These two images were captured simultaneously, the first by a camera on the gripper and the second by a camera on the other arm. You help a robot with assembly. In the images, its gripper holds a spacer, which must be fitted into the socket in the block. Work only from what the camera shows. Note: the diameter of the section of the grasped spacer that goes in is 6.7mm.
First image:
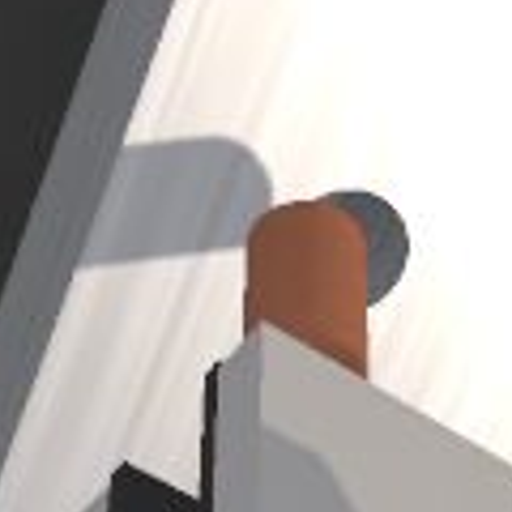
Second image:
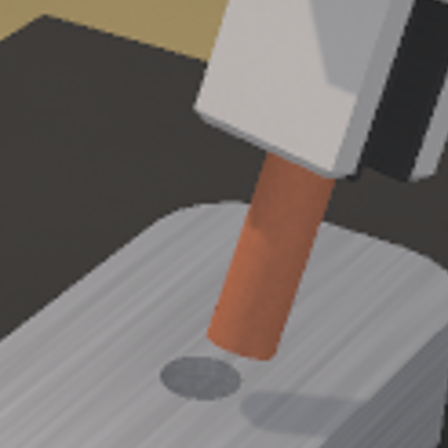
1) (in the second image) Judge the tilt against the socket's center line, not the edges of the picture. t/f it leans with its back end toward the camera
false

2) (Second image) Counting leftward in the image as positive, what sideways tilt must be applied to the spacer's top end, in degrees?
13°

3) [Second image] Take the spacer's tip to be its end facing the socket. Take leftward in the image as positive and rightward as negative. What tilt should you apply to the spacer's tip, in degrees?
-13°

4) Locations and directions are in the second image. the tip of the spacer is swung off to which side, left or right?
left

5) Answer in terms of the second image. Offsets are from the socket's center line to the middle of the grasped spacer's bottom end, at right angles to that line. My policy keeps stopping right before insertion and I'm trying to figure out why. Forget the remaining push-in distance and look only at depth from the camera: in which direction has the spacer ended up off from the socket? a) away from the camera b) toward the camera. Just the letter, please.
b

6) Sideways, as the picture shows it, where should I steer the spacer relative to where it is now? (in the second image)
Further left

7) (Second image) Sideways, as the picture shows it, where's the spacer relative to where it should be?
Too far right
